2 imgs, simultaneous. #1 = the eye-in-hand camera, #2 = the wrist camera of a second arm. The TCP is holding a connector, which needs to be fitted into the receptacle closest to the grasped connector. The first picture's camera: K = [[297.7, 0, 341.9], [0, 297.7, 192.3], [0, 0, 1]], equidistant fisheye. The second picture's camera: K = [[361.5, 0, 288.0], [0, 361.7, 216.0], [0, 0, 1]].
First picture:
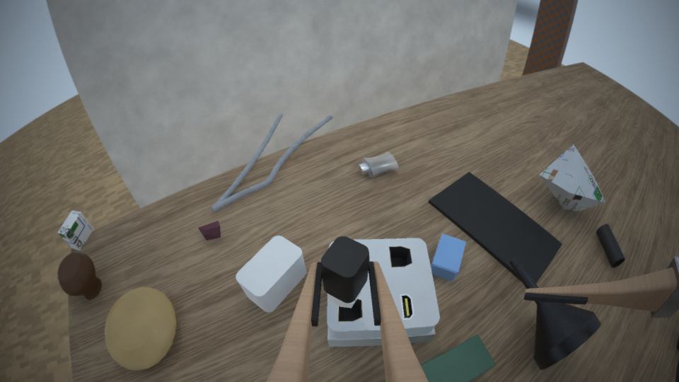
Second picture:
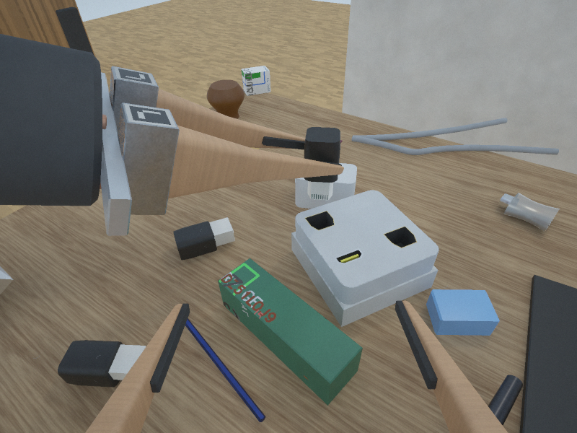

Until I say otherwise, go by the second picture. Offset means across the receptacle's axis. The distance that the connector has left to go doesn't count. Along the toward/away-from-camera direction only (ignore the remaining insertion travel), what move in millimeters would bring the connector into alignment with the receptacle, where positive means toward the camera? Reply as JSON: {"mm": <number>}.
{"mm": 2.1}

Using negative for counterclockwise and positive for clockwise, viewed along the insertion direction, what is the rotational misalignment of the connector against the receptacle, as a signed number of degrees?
+32°

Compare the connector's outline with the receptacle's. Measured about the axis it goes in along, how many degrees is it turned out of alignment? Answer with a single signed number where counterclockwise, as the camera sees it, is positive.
-32 degrees

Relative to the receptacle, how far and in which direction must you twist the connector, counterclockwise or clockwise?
Twist it 32° counterclockwise.

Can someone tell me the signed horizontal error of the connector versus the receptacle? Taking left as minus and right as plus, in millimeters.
-1.4 mm

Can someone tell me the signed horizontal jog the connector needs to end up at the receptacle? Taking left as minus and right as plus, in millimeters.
+1.4 mm
